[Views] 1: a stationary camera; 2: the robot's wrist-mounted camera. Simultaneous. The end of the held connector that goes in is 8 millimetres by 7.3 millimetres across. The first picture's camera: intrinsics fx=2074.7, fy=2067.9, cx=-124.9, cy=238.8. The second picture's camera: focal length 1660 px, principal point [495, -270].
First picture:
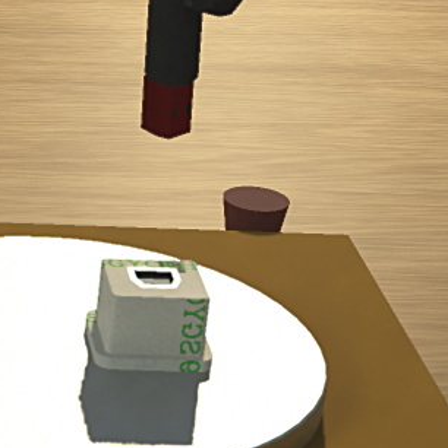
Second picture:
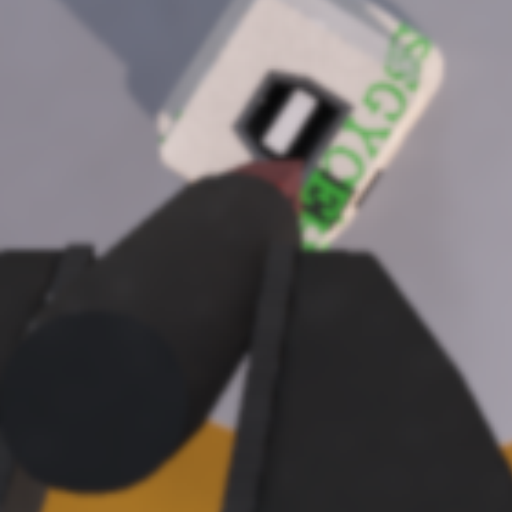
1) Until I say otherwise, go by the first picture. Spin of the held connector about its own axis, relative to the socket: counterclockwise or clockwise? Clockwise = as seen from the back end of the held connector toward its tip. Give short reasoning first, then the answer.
Across its tip, its midline runs from [152, 135] to [182, 125]
Matched to the socket, that would run from [147, 130] to [187, 129]
So it's rolled about 33° counterclockwise
Final answer: counterclockwise
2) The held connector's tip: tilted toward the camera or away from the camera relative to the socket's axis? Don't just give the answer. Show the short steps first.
If it were straight, the held connector would be seen about 70° from end-on
It's seen about 65° from end-on
Its back end leans 70 - 65 = 5° toward the camera, so its tip points away from the camera
Final answer: away
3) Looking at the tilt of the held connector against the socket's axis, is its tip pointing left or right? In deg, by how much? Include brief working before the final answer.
Tip at [167, 130]
20 mm back along its center line: [173, 38]
If it were straight, that would be at [178, 35]
The difference has a component of 4.3 px left
At about 5.12 px/mm, that's 4.3 / 5.12 = 0.8 mm
Its back end leans asin(0.8 / 20) = 2° that way, so its tip points right
Final answer: right, 2°
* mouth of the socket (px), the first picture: [154, 277]
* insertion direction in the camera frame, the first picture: [-0.05, 0.92, 0.40]
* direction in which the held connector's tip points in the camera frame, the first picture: [0.01, 0.88, 0.48]
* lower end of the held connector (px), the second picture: [257, 210]
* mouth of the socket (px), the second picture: [289, 123]
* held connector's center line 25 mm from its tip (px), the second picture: [197, 280]
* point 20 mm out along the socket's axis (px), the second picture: [267, 175]
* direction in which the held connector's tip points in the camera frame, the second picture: [0.02, 0.10, 0.99]
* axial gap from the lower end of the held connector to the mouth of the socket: 32.6 mm
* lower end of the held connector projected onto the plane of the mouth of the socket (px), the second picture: [295, 119]
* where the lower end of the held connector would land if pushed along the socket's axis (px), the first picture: [151, 277]
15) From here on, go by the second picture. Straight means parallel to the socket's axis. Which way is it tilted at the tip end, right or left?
right
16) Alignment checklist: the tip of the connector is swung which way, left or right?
right
